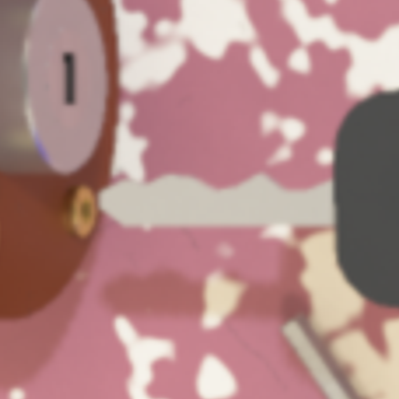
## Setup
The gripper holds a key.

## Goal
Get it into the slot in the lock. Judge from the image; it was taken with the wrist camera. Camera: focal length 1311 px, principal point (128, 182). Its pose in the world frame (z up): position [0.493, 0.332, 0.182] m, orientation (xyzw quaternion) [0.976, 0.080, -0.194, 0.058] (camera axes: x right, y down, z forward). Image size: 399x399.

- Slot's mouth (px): (69, 78)
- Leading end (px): (104, 199)
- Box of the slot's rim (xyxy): [63, 51, 75, 105]
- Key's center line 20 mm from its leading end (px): (267, 199)
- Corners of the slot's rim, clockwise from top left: (63, 51), (73, 52), (75, 104), (64, 105)
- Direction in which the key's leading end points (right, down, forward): [-0.93, 0.01, 0.36]
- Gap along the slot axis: 5.6 mm
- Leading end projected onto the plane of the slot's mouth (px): (62, 199)
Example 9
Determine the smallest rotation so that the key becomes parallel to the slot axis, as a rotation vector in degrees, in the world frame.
[0, -2, -1]
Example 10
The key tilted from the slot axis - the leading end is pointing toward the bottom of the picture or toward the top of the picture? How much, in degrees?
1° down
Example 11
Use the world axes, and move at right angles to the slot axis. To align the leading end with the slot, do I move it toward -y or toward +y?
+y
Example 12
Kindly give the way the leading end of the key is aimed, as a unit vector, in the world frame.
[-0.98, -0.19, 0.03]
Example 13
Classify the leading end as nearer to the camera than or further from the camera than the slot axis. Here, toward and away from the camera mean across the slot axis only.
Nearer
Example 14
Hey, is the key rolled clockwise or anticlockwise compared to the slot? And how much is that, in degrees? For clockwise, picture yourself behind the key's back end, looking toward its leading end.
Unclear from this view: somewhere between 9° clockwise and 23° anticlockwise. I'd look again from closer, or from another side.
